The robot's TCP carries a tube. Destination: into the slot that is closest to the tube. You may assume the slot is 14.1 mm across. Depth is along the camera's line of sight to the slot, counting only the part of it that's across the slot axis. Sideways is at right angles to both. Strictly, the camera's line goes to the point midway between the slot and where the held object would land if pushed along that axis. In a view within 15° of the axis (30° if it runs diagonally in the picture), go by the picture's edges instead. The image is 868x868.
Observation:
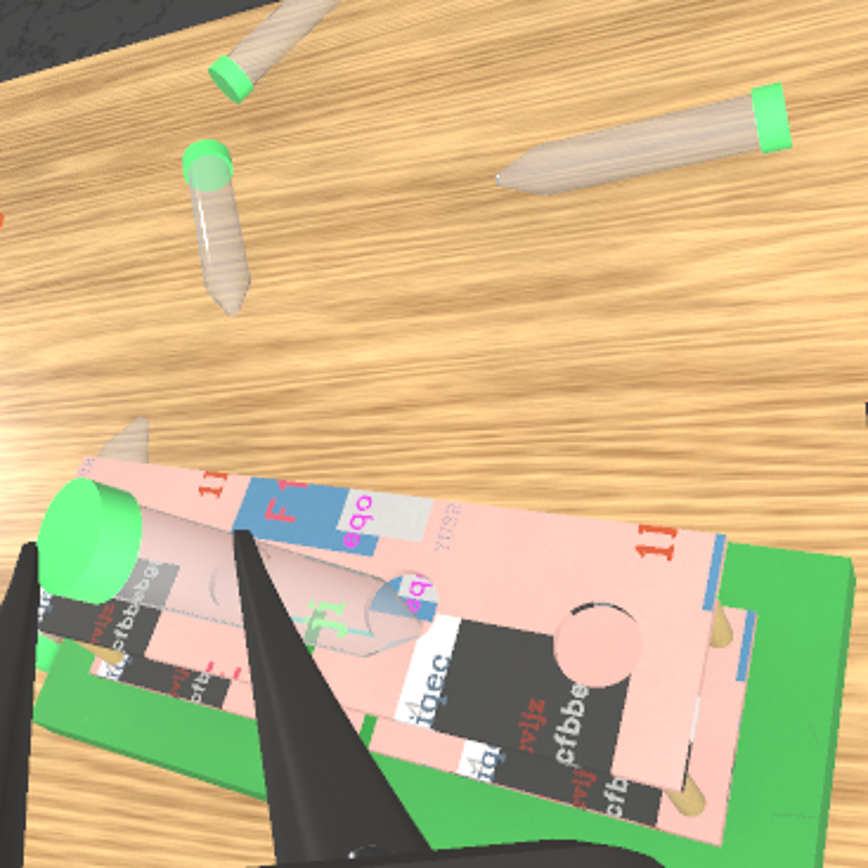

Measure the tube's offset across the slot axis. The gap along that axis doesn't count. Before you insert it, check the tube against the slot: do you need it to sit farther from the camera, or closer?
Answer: Farther
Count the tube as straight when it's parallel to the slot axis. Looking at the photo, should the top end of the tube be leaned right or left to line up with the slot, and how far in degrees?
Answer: Right, 21°
